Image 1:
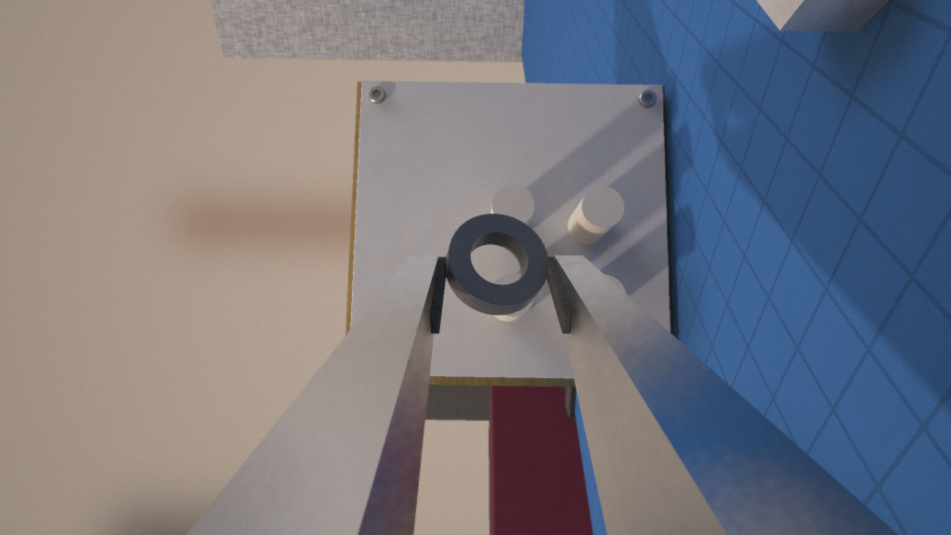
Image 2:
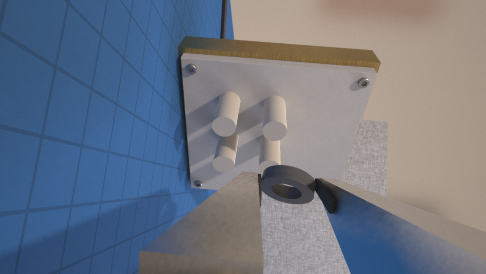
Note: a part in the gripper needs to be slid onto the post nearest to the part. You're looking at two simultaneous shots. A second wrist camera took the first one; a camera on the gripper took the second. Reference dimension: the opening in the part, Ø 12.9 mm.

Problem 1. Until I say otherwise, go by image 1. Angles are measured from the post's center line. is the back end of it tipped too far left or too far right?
right

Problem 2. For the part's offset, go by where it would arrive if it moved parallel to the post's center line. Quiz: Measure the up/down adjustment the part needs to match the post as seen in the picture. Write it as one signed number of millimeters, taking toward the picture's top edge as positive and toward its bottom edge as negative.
-2.8 mm

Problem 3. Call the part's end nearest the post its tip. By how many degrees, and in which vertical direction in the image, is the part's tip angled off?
18° down
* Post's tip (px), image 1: x=512, y=294
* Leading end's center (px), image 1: x=493, y=269
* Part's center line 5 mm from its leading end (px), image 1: x=498, y=259
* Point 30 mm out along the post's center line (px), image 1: x=520, y=281
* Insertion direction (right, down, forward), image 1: [0.00, 0.15, 0.99]
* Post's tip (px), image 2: x=274, y=131
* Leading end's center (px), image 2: x=288, y=179
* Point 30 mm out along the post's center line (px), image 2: x=274, y=173
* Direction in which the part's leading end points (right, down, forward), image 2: [0.28, -0.79, 0.55]
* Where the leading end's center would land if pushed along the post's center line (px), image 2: x=286, y=136
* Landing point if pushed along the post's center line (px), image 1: x=490, y=284

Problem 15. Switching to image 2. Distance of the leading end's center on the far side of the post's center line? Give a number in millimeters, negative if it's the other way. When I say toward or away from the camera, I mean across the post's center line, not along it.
3.6

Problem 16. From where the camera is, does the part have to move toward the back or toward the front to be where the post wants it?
front
